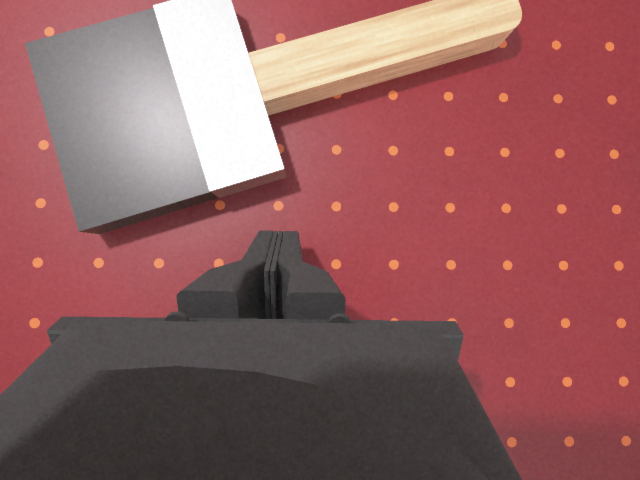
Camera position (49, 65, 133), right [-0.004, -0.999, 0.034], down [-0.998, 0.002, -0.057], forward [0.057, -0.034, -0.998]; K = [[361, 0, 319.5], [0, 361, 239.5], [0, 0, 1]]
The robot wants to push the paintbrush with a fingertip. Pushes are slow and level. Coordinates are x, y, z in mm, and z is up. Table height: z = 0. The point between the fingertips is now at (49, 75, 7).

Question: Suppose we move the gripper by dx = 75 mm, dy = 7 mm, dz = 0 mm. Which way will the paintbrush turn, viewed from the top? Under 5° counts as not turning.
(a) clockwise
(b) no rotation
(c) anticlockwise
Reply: c
